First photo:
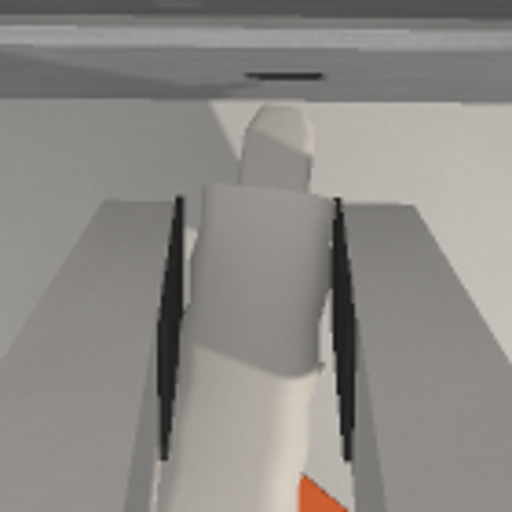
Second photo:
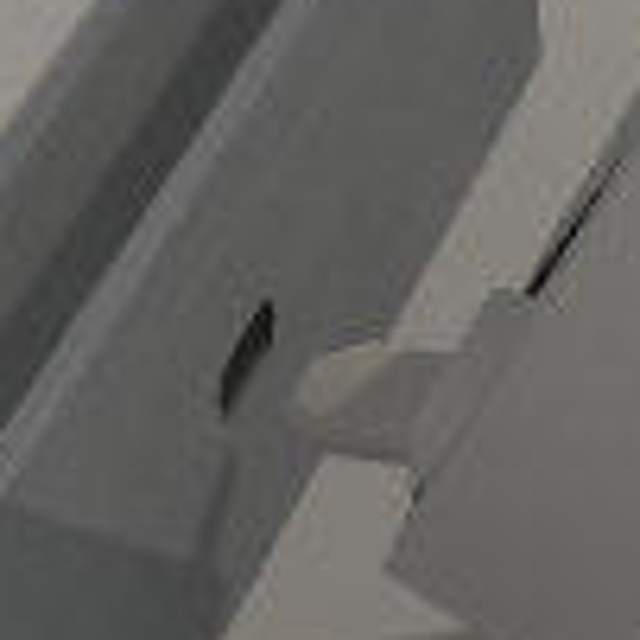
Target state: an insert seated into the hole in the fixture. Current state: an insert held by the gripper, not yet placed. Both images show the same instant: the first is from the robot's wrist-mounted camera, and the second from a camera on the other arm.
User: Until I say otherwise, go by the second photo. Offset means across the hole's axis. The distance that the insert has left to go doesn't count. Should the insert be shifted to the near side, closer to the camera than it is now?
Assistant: Yes

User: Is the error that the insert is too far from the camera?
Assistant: Yes

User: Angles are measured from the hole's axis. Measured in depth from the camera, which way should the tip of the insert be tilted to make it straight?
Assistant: Toward the camera

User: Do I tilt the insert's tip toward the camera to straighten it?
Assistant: Yes.

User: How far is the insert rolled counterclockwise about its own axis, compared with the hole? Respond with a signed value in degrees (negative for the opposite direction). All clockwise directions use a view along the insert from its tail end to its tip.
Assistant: 10

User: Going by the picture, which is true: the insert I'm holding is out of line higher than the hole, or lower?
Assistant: lower

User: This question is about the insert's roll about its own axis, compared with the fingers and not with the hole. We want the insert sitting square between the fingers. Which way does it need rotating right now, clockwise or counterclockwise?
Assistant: It needs rotating clockwise, by 9°.
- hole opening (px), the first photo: (285, 76)
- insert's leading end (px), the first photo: (284, 108)
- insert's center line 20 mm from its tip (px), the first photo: (252, 318)
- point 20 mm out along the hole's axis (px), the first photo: (284, 291)
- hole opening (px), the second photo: (247, 359)
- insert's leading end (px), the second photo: (303, 391)
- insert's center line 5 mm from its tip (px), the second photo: (396, 404)
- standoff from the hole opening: 2.8 mm
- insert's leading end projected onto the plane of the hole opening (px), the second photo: (248, 383)
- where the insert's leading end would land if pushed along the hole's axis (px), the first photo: (284, 79)
